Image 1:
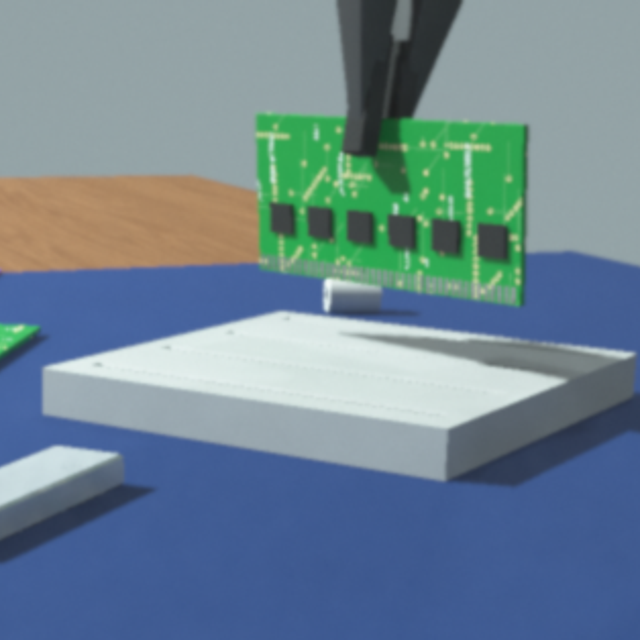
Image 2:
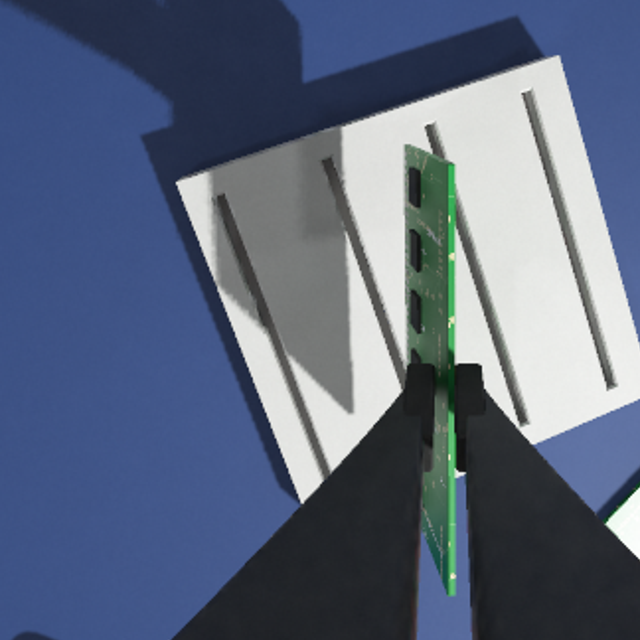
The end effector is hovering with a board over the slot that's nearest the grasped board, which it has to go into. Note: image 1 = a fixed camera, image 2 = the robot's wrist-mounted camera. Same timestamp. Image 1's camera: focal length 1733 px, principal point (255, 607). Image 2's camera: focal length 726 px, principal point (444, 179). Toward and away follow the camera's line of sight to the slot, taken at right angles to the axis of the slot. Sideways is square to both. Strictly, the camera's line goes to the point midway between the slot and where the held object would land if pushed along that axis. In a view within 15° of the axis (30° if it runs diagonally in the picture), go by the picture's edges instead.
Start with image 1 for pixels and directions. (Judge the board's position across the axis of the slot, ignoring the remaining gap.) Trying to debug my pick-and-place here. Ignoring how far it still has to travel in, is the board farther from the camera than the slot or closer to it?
Closer
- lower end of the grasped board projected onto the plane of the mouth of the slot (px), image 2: (398, 304)
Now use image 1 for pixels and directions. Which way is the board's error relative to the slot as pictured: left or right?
Left
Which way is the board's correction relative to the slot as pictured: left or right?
Right
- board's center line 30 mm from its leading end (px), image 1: (381, 155)
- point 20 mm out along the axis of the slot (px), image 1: (386, 267)
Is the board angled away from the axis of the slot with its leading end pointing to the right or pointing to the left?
right
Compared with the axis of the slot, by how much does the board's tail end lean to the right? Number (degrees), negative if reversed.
-3
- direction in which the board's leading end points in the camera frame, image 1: [0.03, 0.94, 0.33]
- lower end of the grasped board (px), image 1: (382, 286)
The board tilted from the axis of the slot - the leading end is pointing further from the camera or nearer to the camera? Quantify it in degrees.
further, 1°
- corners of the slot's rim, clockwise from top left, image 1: (231, 333), (236, 331), (551, 371), (546, 373)
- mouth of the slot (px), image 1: (383, 351)
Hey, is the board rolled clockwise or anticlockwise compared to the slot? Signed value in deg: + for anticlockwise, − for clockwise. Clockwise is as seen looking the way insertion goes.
-17
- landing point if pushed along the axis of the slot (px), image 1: (379, 355)
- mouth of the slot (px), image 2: (381, 317)
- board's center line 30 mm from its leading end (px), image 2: (440, 373)
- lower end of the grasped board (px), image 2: (408, 324)
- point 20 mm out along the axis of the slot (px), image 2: (393, 343)
